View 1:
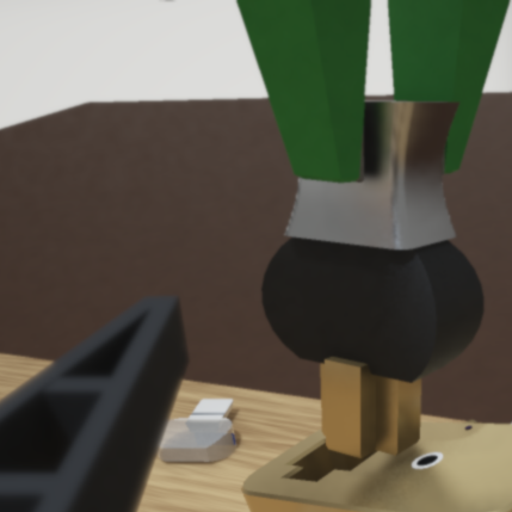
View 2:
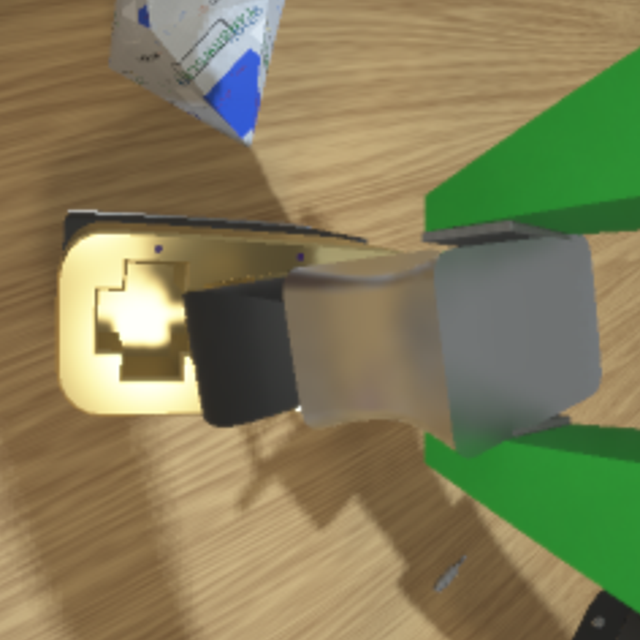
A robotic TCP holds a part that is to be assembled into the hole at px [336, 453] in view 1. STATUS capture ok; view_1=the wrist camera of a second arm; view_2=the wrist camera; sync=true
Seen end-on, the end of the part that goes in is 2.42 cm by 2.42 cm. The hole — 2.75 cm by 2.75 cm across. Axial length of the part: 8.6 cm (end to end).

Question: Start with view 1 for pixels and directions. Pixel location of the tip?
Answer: x=370, y=439
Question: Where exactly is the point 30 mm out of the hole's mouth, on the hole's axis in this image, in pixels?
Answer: x=299, y=356
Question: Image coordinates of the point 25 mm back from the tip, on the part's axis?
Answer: x=370, y=348
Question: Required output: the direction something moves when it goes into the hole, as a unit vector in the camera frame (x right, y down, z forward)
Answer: [0.32, 0.91, 0.26]
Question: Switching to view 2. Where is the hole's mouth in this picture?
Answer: x=154, y=322
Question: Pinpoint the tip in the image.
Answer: x=230, y=331
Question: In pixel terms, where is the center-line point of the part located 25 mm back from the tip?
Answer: x=286, y=331
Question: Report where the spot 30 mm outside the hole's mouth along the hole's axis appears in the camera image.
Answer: x=169, y=352
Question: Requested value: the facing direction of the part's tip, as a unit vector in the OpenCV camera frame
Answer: [-0.71, 0.00, 0.70]
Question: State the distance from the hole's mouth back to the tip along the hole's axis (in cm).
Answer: 0.57
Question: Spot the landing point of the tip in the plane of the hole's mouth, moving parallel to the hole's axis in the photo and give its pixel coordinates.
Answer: x=225, y=326
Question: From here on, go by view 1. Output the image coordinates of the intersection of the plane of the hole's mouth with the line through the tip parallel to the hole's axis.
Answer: x=377, y=458
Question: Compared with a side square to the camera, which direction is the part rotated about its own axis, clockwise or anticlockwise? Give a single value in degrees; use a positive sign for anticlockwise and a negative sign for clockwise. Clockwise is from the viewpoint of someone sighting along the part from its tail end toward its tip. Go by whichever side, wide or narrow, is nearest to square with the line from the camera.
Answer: -35
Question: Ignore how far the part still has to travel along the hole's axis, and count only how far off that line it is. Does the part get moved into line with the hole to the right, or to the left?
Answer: left
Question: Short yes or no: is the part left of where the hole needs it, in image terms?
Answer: No
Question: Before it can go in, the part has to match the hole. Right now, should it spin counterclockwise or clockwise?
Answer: clockwise
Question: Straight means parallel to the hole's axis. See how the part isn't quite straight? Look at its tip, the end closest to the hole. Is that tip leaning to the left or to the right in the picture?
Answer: Left
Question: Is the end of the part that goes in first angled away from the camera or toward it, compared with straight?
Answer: away
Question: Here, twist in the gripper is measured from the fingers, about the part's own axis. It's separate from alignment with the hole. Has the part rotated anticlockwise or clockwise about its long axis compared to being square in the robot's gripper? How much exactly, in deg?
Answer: 10° anticlockwise
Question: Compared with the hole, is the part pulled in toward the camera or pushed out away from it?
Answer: Pulled in
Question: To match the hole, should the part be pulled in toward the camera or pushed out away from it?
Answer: Pushed out
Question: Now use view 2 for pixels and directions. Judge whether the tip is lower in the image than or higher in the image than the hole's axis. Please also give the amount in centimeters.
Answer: 0.31 cm lower
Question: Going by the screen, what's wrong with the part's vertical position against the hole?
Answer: It's low
